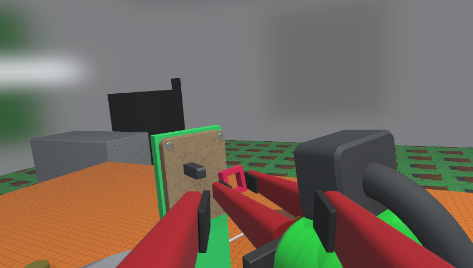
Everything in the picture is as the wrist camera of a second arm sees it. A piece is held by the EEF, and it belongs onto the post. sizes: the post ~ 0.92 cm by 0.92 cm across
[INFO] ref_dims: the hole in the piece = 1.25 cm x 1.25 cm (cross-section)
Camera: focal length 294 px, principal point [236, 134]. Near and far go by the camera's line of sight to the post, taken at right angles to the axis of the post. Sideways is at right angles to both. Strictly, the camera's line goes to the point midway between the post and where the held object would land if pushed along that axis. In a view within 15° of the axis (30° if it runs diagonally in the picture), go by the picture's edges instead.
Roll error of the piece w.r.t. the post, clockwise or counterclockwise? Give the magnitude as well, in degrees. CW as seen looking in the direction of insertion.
Counterclockwise, 3°
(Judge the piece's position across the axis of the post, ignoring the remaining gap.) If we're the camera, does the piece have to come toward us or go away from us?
toward us
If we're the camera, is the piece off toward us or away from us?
away from us
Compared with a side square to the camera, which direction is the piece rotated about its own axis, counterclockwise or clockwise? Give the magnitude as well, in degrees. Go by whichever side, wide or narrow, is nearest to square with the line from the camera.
Counterclockwise, 23°
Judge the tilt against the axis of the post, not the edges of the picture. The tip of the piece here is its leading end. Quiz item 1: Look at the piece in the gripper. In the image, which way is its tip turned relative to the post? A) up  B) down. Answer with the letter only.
B
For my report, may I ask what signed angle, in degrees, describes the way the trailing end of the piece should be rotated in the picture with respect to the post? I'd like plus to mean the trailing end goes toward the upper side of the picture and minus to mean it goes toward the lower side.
-9°
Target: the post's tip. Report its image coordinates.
[202, 173]
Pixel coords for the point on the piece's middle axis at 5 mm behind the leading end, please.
[234, 181]
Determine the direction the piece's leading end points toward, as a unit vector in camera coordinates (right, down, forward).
[-0.64, 0.05, 0.77]
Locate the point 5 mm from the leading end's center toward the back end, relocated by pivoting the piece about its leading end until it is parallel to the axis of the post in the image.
[233, 182]
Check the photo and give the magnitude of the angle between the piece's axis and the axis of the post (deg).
9°
